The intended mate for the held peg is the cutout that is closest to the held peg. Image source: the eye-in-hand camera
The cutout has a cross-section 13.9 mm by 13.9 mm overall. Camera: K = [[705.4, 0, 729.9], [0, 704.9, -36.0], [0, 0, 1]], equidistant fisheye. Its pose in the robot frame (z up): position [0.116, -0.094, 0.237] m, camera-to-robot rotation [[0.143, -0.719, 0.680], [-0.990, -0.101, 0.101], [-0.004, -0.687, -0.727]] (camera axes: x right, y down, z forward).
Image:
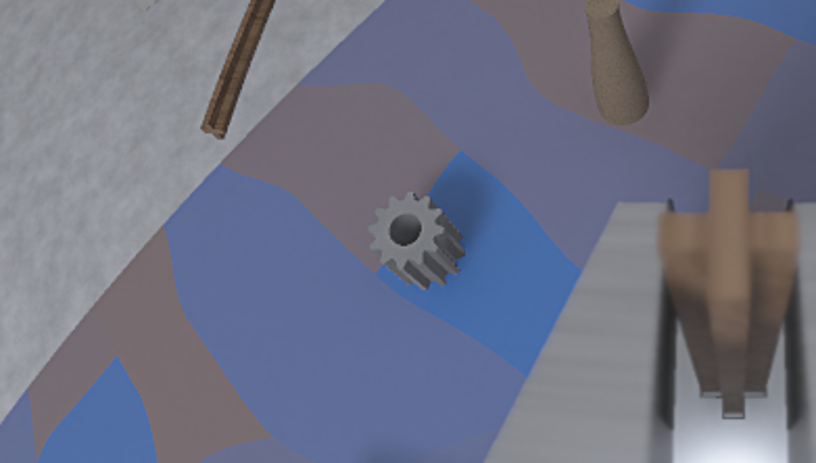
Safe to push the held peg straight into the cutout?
Yes. It's lined up and straight, so slide it straight in.
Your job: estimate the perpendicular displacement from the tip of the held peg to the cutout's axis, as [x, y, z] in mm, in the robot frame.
[0.0, 0.0, 0.0]
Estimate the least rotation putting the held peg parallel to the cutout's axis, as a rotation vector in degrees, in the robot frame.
[0, 0, 0]
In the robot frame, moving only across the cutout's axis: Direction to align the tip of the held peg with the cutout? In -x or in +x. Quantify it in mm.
0 mm
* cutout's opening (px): [733, 387]
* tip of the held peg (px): [733, 384]
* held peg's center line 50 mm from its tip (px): [731, 332]
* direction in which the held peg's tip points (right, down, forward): [0.01, 0.69, 0.73]
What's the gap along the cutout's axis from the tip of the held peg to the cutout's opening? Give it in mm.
Hard to tell when looking along the axis: about 0 to 8 mm. A look from the side would settle it.
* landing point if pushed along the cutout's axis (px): [733, 386]
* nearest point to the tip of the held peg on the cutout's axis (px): [733, 384]
